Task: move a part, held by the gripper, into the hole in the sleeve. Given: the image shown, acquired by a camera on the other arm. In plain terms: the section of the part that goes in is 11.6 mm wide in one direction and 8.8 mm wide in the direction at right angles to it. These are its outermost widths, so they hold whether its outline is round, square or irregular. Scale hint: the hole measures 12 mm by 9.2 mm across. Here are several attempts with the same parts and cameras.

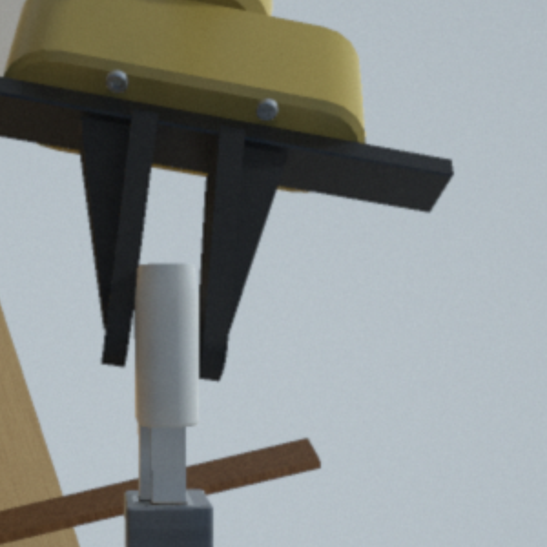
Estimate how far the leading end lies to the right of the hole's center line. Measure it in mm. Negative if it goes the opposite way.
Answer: 0.0
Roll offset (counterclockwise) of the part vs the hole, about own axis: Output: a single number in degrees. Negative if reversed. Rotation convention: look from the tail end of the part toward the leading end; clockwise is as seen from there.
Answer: 0.0
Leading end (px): [166, 497]

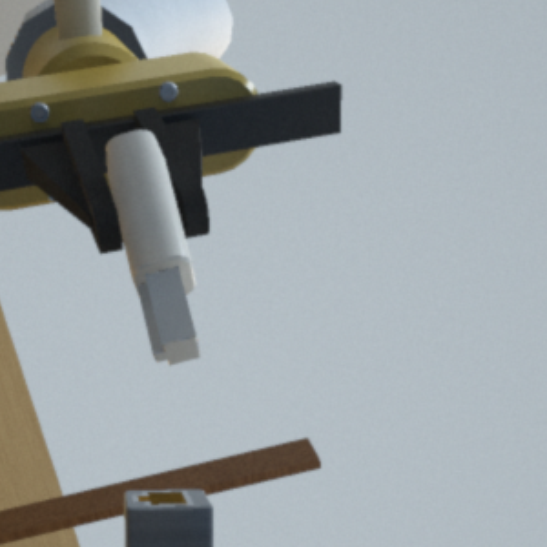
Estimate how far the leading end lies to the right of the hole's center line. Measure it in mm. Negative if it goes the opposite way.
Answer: 3.2
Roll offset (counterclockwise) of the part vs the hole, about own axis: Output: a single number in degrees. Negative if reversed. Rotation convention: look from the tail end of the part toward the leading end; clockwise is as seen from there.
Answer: -9.1
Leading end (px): [182, 351]

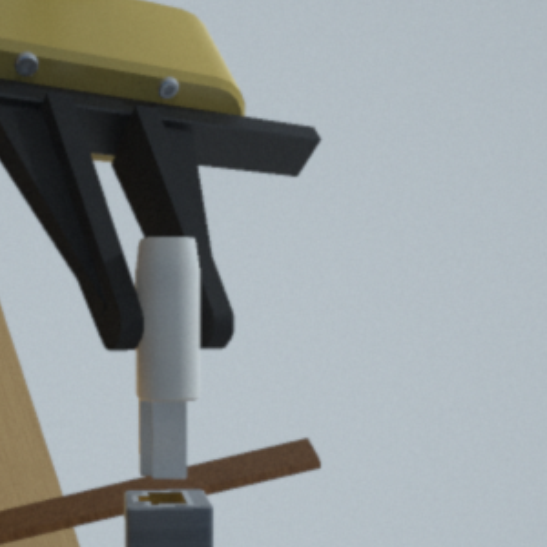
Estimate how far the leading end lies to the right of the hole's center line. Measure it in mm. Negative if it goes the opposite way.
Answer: 0.1
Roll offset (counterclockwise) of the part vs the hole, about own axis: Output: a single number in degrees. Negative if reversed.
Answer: 0.0
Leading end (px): [167, 473]

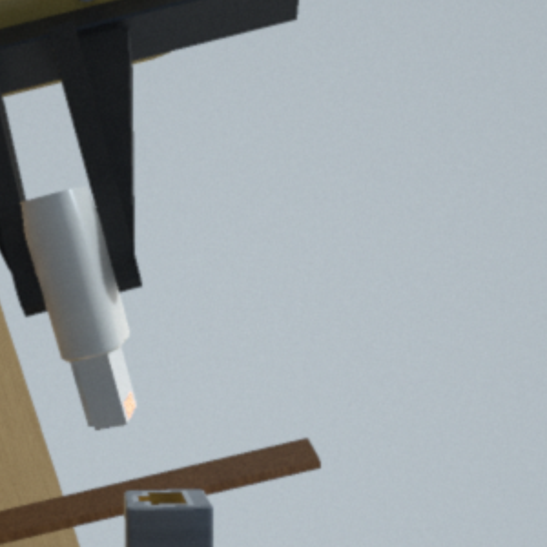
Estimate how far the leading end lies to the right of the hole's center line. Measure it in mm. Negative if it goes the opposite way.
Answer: -9.9
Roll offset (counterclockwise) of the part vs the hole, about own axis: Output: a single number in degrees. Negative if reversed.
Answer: -13.7
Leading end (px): [116, 418]

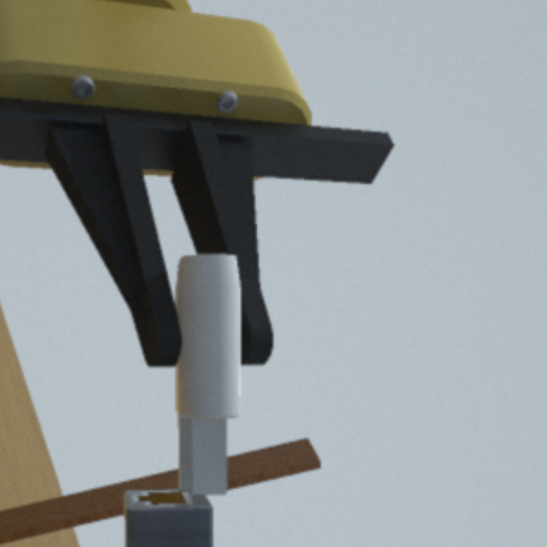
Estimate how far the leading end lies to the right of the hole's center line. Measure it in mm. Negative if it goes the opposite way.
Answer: 8.0
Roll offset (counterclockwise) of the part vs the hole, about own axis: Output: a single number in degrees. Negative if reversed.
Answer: -2.0
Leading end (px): [206, 489]

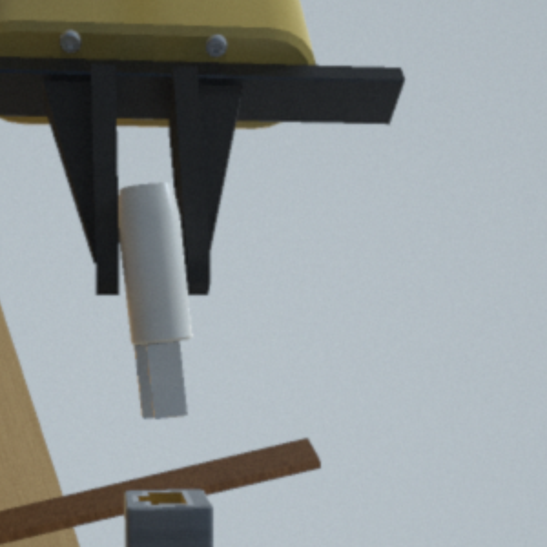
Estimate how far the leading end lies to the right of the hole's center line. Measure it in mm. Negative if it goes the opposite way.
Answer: 0.5
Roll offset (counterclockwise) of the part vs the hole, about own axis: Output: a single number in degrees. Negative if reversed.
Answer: 0.0
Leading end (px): [168, 415]
